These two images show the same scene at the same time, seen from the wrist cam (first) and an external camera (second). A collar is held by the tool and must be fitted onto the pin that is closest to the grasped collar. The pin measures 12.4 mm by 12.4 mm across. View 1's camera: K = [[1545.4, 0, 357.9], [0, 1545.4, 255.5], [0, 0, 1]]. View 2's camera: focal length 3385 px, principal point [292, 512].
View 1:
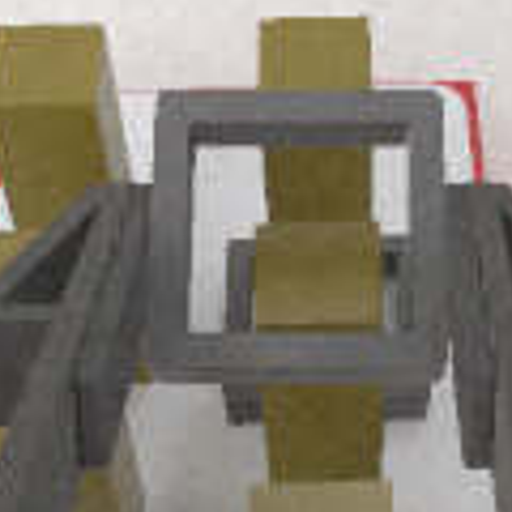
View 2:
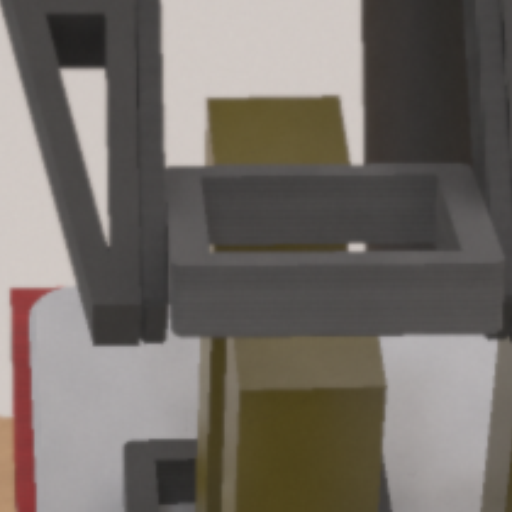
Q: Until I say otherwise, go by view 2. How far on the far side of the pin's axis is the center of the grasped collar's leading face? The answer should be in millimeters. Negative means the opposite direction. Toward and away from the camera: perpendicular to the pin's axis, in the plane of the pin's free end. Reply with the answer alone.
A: +1.4

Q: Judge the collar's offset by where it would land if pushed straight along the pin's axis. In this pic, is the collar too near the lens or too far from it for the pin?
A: Too far

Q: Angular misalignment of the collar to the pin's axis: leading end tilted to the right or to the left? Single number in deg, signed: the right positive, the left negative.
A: +2.2

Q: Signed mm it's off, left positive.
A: -1.4 mm

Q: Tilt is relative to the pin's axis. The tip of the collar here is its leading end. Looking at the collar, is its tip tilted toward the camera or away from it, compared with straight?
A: toward

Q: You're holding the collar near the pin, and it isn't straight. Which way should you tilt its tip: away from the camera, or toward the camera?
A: away

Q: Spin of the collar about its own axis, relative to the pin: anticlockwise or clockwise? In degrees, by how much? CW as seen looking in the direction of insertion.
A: 1.7° clockwise

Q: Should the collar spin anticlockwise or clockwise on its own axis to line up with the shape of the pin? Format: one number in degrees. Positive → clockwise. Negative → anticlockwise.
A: -1.7

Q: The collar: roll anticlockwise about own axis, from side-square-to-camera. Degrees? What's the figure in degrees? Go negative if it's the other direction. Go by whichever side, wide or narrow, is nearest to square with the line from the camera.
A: +4.4

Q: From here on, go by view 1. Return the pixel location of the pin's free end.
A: [317, 271]

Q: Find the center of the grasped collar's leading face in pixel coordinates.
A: [300, 247]

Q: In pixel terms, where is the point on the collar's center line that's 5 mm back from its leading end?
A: [298, 228]

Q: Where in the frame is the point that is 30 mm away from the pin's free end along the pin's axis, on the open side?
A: [307, 48]

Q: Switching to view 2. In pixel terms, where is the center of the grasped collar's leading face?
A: [326, 282]

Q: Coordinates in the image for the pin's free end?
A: [306, 341]

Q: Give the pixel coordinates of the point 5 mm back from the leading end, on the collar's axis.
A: [327, 226]

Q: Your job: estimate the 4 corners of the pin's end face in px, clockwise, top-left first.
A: [228, 297], [372, 294], [387, 386], [239, 390]

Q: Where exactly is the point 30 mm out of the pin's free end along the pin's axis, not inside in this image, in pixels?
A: [322, 46]

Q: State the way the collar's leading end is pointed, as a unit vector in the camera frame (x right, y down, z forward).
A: [-0.01, 0.92, 0.39]

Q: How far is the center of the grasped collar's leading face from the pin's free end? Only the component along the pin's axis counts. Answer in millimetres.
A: 5.3 mm

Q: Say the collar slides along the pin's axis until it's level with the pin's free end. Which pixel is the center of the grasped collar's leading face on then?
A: [323, 332]

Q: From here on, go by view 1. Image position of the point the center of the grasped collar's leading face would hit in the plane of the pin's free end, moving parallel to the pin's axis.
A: [302, 281]
